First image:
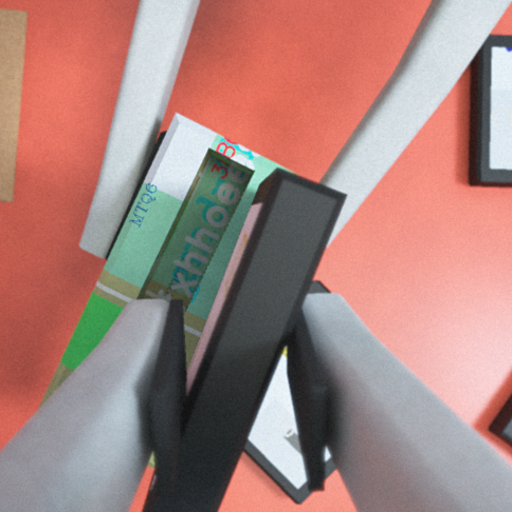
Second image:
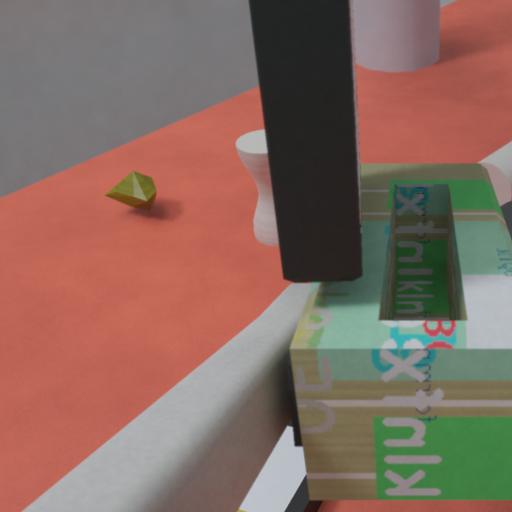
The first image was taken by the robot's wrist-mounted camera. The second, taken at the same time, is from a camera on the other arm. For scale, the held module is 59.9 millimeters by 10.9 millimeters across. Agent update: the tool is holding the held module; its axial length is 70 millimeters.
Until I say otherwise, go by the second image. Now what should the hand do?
Turn the held module 5 deg clockwise, as seen from its tail end. Shift the held module 16.5 mm to the right and 2.4 mm nearer to the camera. Then slide it straight in.
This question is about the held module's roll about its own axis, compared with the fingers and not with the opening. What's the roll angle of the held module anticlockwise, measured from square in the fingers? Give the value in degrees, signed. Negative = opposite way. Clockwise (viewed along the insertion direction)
-23
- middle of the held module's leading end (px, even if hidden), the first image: x=234, y=308
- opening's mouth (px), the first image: x=176, y=272
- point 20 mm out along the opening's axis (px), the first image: x=170, y=280
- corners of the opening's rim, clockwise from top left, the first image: x=208, y=147, x=255, y=170, x=146, y=391, x=102, y=369
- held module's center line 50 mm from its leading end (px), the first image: x=236, y=347
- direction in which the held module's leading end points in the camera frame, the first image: [0.02, -0.17, 0.99]
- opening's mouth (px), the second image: x=422, y=235
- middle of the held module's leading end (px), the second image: x=331, y=211
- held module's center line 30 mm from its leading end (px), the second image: x=318, y=30
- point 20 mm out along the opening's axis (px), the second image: x=422, y=124
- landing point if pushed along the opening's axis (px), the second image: x=333, y=233
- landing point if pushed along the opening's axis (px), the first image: x=234, y=306
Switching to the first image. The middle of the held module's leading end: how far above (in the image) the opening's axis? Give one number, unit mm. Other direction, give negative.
-8.4
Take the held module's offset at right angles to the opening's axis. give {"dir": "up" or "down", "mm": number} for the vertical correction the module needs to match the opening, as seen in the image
{"dir": "up", "mm": 8.4}
